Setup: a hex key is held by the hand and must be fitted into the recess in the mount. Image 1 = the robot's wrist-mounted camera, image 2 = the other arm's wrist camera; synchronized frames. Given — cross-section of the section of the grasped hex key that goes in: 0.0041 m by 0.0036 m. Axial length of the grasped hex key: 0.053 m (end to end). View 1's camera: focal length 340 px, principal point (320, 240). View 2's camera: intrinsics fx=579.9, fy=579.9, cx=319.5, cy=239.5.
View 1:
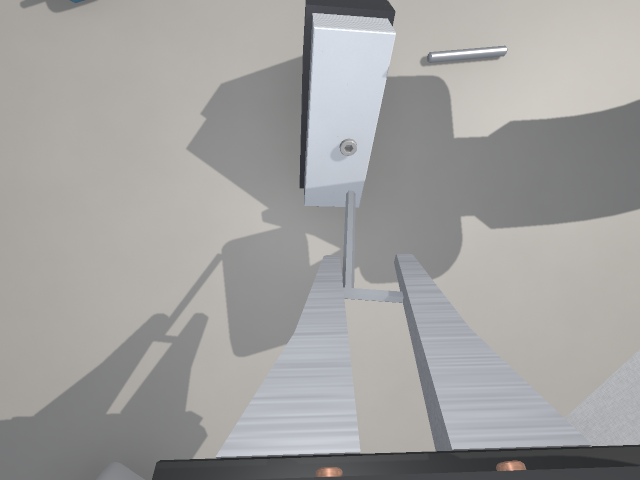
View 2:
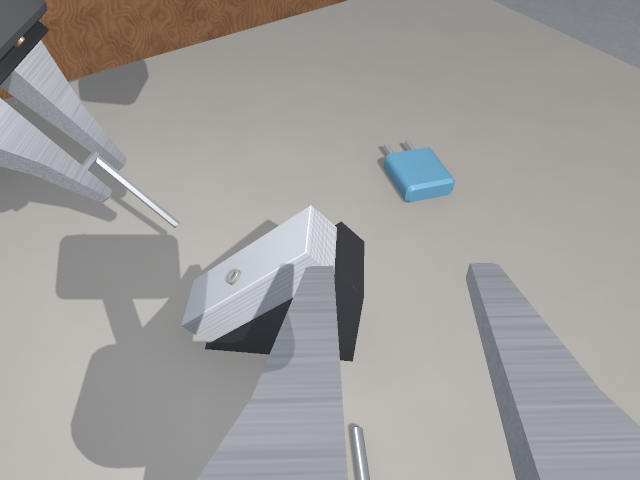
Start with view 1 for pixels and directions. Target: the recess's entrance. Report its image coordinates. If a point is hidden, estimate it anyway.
(348, 148)

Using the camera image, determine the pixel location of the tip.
(350, 193)

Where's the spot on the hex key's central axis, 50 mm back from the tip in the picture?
(347, 291)

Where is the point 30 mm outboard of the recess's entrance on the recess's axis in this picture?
(354, 184)

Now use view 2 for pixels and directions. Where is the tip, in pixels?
(177, 225)

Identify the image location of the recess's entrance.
(231, 275)

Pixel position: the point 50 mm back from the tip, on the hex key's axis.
(95, 158)

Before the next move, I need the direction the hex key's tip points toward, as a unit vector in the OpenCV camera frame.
[0.67, 0.62, 0.40]

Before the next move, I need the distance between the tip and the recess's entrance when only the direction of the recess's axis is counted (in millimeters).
41 mm

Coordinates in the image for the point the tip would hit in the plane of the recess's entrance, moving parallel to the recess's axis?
(237, 268)

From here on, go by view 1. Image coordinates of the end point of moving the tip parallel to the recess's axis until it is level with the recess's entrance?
(343, 142)

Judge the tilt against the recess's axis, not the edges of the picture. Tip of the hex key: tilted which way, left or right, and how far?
7° to the right

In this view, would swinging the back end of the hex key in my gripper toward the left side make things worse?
Yes

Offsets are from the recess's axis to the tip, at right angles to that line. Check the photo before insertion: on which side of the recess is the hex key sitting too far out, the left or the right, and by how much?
The left, 2 mm

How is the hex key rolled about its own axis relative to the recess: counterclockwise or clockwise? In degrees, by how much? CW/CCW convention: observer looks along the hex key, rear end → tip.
Unclear from this view: somewhere between 3° clockwise and 31° counterclockwise. A closer look or another angle would help.

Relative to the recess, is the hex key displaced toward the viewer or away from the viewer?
Toward the viewer
